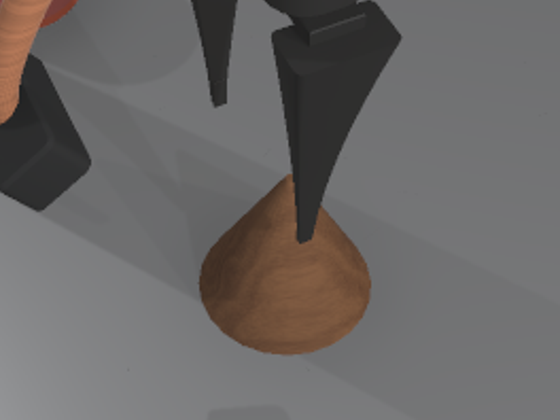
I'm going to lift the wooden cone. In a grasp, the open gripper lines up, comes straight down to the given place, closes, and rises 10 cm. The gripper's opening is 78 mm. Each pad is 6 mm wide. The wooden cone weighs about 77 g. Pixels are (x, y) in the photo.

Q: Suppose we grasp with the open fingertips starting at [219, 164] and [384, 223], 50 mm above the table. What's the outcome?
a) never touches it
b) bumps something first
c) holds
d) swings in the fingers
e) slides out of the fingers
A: e
